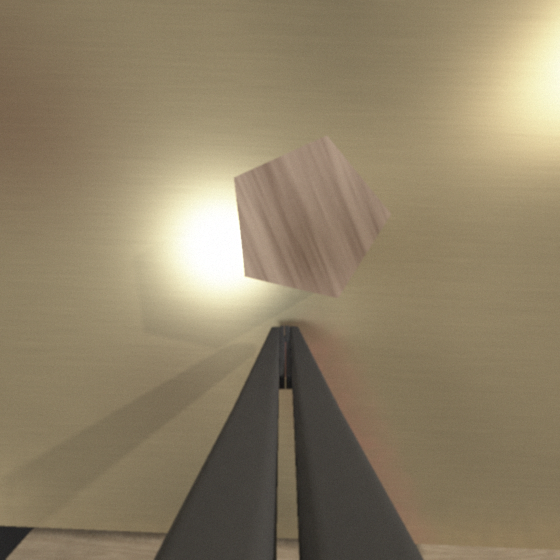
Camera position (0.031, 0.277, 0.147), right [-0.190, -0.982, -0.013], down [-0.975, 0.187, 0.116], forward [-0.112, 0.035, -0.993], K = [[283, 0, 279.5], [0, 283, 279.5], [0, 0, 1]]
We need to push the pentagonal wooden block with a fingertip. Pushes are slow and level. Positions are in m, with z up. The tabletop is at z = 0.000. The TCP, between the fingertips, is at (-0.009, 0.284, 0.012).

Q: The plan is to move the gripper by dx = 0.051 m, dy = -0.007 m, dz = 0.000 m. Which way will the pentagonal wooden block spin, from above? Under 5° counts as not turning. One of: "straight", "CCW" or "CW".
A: CW

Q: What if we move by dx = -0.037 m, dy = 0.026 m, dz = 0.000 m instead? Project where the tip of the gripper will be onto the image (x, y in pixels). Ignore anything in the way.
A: (247, 410)

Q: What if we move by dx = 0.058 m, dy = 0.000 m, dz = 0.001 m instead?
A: (261, 212)

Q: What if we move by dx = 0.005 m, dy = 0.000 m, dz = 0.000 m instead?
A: (283, 321)

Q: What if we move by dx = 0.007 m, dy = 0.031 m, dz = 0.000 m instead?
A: (220, 329)
